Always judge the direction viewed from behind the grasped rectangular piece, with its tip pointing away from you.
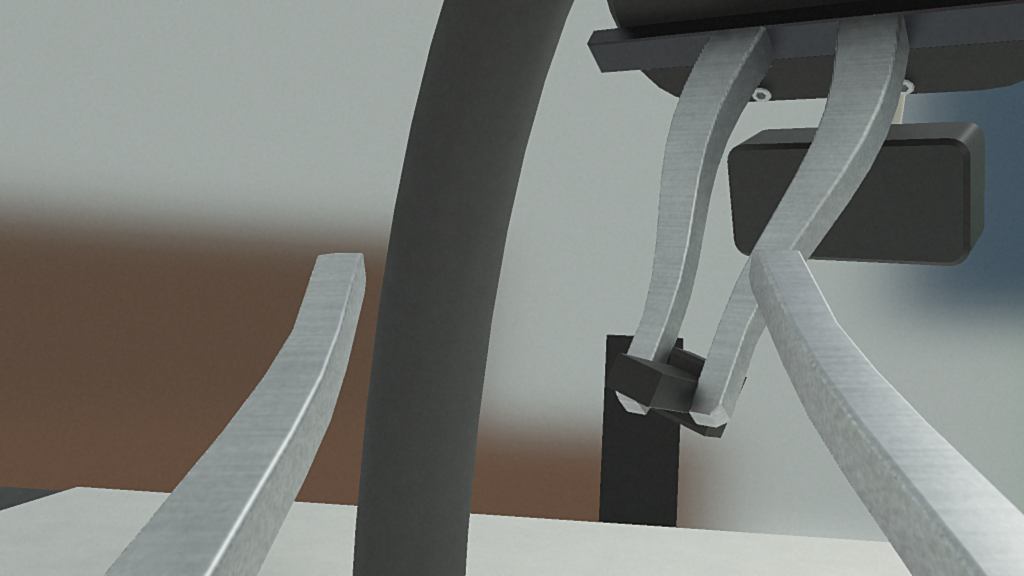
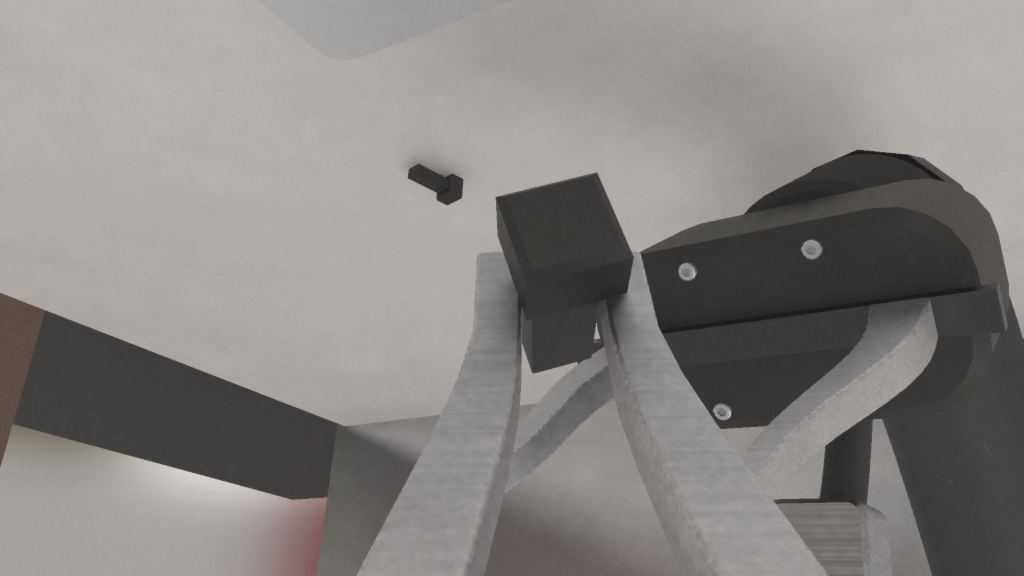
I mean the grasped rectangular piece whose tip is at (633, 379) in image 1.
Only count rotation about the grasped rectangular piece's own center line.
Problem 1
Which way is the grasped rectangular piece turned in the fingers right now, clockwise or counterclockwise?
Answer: Counterclockwise
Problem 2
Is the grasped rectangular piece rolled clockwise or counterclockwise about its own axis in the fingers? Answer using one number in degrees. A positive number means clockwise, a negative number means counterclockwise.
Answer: -16
